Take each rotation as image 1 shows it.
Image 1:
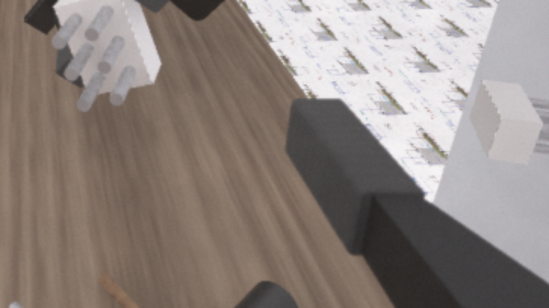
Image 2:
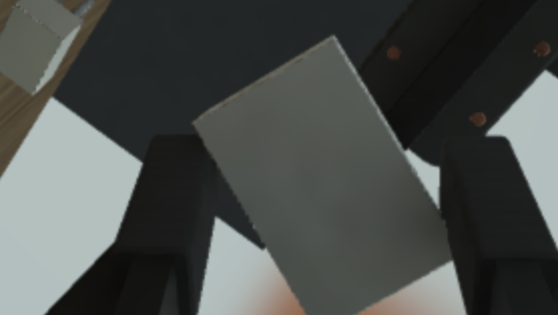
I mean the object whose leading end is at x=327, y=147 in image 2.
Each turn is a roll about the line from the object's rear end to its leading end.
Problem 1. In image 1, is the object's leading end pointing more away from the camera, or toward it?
Toward
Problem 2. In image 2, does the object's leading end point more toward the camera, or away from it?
Away
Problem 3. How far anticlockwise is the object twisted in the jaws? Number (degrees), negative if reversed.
-31
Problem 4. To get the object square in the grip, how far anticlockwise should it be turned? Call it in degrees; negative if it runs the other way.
31
